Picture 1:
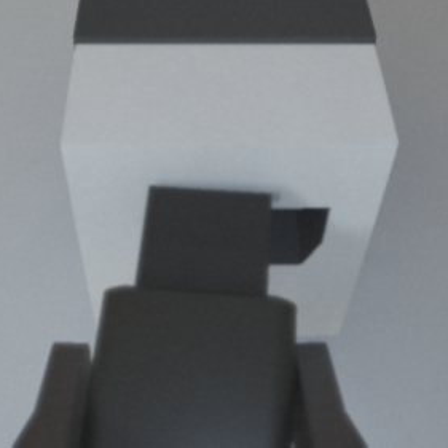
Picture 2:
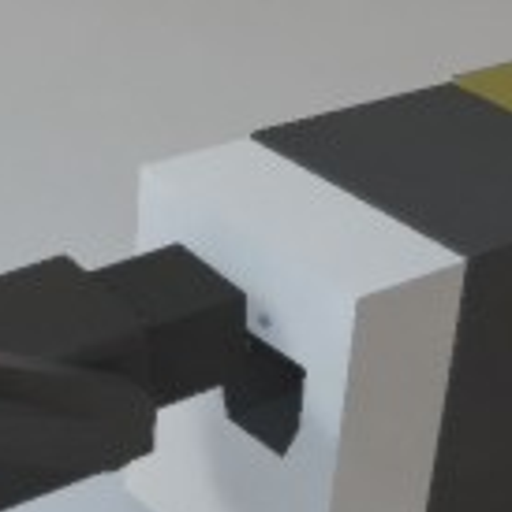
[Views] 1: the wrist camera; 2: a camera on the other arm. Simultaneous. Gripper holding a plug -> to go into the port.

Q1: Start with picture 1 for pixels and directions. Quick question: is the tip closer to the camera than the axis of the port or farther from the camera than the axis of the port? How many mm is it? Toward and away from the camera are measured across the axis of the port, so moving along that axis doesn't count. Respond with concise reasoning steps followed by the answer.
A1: Picture 1: tip at (209, 216), port at (267, 238)
Picture 2: tip at (214, 313), port at (259, 390)
Let g be the gap along the axis, d the offset away from picture 1's camera, and s the offset to the right in picture 1
s ≈ -7.6 mm
In picture 1 it looks -3.6 mm out along the axis: 0.83 g + 0.55 d + 0.02 s = -3.6
In picture 2 it looks -11.0 mm across the axis (down is positive): 0.81 d + 0.59 s = -11.0
Solving: g = 1.2 mm, d = -8.0 mm
Final answer: closer, 8.0 mm
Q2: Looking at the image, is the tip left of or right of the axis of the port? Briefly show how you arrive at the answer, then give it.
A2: Tip at (209, 216), port at (267, 238)
Gap along the axis ≈ 1.2 mm
Pushed straight in, it lands at (209, 208)
Its miss has a component of 56.1 px left
Scale that way ≈ 7.35 px/mm
Offset = 56.1 / 7.35 = 7.6 mm
Final answer: left
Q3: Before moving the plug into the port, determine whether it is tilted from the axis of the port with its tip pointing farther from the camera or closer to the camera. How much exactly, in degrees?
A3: closer, 5 degrees
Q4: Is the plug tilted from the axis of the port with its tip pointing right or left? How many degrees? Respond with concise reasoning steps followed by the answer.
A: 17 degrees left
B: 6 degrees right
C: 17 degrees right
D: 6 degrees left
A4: Tip at (209, 216)
30 mm back along its center line: (189, 437)
If it were straight, that would be at (213, 431)
The difference has a component of 26.4 px left
At about 8.98 px/mm, that's 26.4 / 8.98 = 2.9 mm
Its back end leans asin(2.9 / 30) = 6° that way, so its tip points right
Final answer: B
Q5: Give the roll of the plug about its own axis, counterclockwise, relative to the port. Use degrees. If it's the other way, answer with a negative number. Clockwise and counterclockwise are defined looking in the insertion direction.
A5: 1
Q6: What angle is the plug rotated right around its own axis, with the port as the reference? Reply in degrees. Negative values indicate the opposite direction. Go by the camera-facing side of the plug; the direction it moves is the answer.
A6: -1
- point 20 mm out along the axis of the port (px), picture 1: (276, 367)
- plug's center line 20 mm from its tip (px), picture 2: (75, 363)
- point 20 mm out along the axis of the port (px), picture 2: (129, 438)
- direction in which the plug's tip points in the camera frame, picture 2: [0.85, -0.31, 0.42]
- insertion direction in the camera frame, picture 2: [0.80, -0.28, 0.53]
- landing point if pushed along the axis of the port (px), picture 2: (222, 311)
